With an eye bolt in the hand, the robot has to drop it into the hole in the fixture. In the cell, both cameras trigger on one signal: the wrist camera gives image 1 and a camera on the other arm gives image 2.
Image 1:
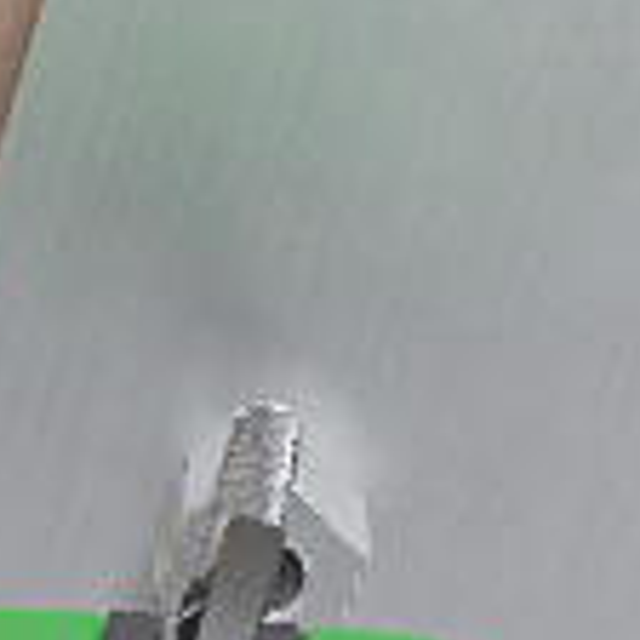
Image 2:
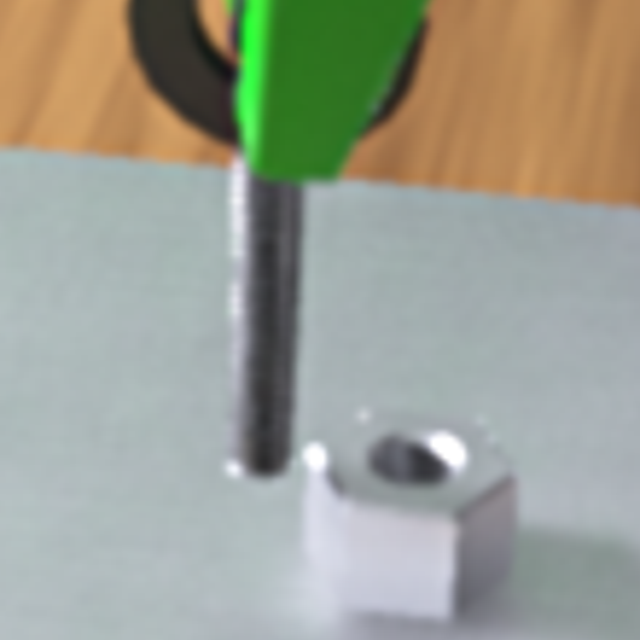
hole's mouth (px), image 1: [261, 580]
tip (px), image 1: [266, 433]
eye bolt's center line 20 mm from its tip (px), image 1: [228, 591]
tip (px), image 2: [259, 461]
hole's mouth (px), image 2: [414, 459]
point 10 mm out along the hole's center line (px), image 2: [422, 315]
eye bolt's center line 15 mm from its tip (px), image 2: [268, 255]
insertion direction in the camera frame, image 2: [-0.01, 0.81, 0.58]
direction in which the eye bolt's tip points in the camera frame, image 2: [-0.02, 0.75, 0.66]
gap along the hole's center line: 0.3 mm
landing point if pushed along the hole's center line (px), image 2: [259, 466]
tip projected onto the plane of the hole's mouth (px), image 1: [266, 431]
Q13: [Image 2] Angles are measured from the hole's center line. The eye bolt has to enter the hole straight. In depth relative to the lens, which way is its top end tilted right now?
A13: Toward the lens
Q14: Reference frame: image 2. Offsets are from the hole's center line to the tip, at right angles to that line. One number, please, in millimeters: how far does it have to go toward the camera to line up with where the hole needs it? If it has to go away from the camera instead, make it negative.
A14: -1.4 mm
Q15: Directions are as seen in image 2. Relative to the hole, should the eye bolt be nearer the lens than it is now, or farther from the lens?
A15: Farther
